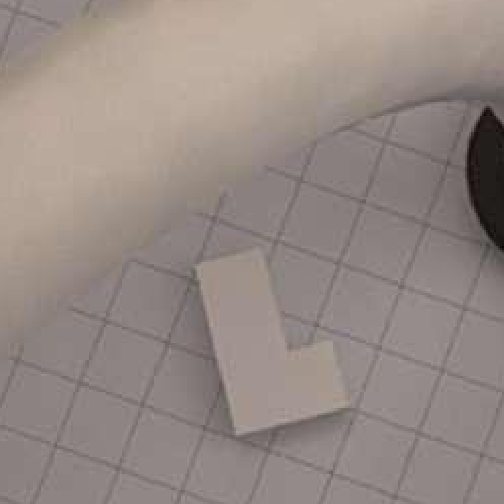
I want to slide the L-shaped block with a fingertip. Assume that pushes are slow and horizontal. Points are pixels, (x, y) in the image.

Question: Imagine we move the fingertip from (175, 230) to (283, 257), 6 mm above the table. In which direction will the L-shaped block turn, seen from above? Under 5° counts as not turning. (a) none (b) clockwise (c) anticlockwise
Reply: b
